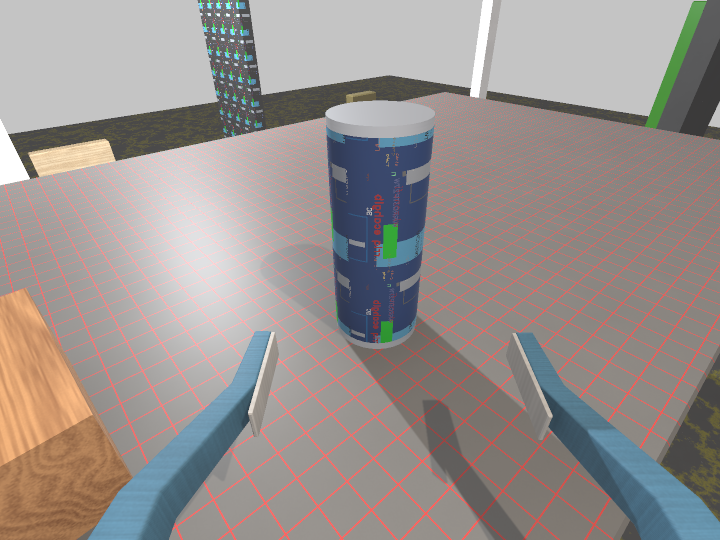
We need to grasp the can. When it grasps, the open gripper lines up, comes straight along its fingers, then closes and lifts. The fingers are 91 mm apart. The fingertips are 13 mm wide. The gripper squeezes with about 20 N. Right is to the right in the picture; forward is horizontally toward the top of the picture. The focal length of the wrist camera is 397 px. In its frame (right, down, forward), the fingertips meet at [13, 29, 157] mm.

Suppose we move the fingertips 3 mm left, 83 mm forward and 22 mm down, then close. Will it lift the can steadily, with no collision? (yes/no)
yes

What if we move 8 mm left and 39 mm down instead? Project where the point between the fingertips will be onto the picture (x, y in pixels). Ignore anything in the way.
[370, 406]

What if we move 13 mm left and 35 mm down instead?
[360, 400]

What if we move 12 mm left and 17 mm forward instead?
[362, 314]

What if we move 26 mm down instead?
[389, 386]

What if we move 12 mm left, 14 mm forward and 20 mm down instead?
[362, 353]

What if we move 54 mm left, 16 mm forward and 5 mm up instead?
[262, 308]

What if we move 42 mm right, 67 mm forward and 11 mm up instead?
[464, 234]
